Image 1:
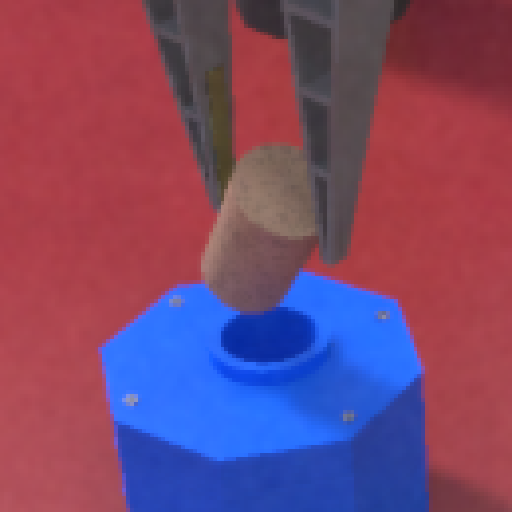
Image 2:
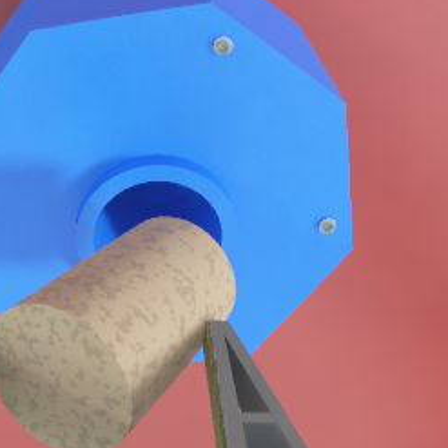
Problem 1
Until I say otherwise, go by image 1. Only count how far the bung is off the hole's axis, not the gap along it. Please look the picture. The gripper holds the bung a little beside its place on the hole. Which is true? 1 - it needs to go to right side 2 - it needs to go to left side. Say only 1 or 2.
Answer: 1

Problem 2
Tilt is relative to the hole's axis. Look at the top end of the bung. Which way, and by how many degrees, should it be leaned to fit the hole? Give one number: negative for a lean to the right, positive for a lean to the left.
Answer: +18°

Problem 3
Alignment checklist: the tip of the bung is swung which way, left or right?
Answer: left

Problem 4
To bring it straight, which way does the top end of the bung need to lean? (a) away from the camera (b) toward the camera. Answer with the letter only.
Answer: a

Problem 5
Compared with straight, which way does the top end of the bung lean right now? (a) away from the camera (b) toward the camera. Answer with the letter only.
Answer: b

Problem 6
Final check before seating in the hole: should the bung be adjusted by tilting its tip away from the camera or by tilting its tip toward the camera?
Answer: It should be adjusted by tilting its tip 27° toward the camera.
